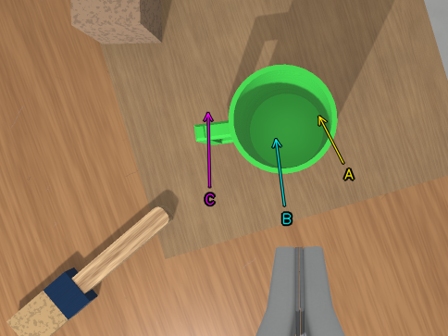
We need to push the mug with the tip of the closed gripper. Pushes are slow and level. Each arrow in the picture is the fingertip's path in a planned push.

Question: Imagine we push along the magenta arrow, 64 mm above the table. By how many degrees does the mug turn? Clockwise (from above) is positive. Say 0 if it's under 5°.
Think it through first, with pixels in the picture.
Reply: The push goes from (209, 186) to (208, 113).
In the picture, it goes mostly up.
The center of mass is at (277, 127). Projected to the push's height, it's at (275, 123).
The push's line passes left of the center of mass.
Pushing up, left of the center of mass, turns it clockwise.
Answer: 27
